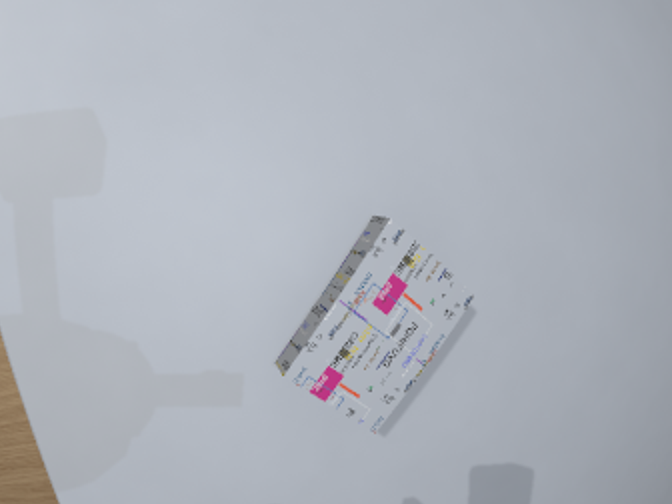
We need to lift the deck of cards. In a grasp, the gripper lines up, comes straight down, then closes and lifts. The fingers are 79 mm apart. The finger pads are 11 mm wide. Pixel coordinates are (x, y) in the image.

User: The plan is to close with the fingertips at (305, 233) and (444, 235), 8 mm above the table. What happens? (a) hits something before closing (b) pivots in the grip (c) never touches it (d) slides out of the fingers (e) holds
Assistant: d
